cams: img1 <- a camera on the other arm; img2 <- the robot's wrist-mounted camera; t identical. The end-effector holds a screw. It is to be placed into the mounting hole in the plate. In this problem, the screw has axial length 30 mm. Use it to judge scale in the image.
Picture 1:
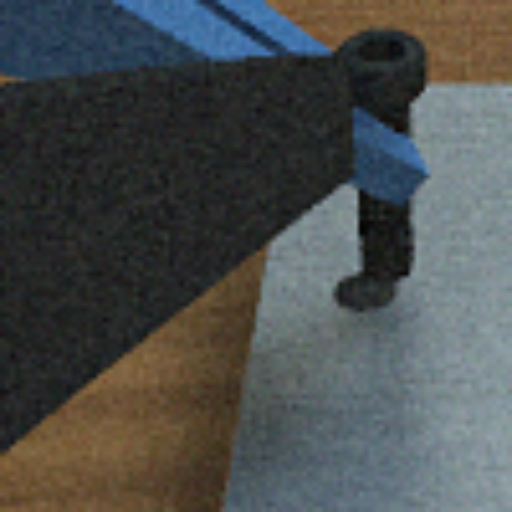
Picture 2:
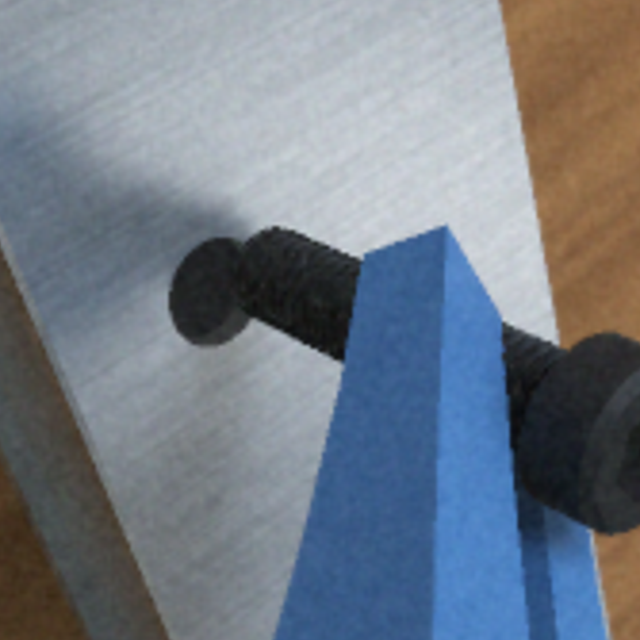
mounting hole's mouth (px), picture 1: [365, 291]
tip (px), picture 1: [387, 267]
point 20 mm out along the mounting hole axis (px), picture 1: [357, 146]
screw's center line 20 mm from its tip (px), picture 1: [383, 127]
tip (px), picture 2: [266, 271]
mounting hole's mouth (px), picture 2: [216, 292]
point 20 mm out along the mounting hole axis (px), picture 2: [428, 391]
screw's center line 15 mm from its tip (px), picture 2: [434, 350]
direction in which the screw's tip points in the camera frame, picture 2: [-0.63, -0.39, 0.67]
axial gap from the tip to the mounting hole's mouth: 2.6 mm
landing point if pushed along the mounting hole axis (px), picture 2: [242, 261]
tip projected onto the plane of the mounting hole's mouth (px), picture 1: [388, 285]
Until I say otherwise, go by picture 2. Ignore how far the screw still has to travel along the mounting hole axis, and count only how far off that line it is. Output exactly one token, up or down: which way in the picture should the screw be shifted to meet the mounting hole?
down
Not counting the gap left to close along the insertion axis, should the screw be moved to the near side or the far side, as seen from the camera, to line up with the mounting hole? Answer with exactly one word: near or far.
near
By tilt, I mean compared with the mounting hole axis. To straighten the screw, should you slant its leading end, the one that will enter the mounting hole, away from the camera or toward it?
away
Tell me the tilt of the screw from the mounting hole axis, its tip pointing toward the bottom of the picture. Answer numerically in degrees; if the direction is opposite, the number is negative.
-1
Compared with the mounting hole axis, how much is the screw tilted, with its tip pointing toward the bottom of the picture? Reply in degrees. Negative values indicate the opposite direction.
-1
